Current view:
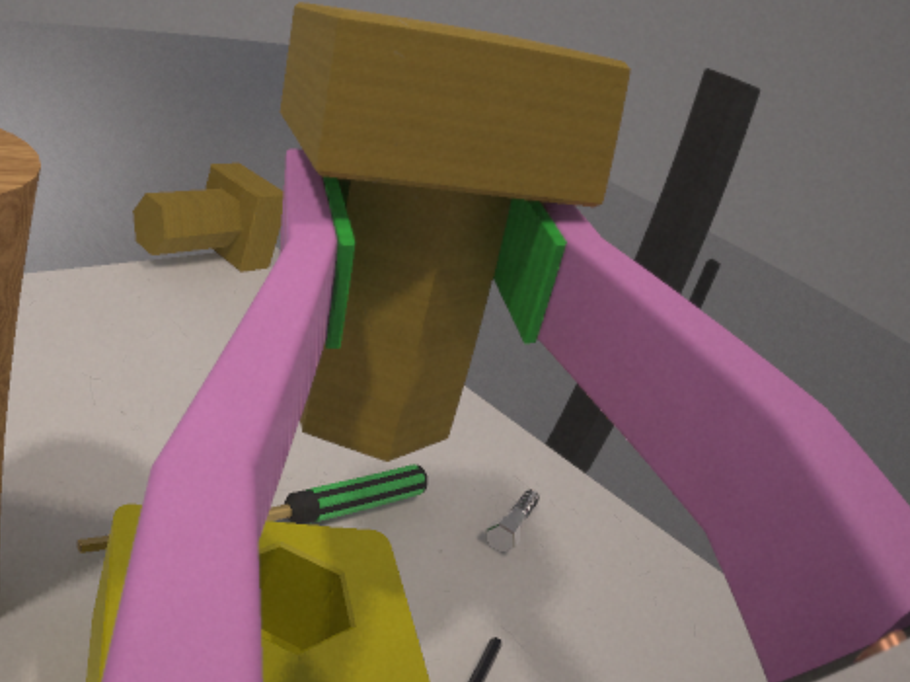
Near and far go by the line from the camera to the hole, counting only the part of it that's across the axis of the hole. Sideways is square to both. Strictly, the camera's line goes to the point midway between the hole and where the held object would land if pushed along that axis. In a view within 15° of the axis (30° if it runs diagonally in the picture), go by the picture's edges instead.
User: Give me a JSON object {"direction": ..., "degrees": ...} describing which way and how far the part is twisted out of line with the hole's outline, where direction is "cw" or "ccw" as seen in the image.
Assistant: {"direction": "cw", "degrees": 2}
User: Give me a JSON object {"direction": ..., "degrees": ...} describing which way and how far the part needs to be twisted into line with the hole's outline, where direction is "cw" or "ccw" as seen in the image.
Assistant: {"direction": "ccw", "degrees": 2}
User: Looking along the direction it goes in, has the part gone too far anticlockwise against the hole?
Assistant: No
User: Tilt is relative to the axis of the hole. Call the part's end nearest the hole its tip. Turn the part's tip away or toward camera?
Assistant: away
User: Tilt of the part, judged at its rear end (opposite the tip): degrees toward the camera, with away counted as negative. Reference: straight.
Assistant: -3°
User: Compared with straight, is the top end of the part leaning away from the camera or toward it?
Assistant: Away
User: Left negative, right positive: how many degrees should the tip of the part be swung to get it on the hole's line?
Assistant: -7°
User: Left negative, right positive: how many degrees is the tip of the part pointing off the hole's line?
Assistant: 7°
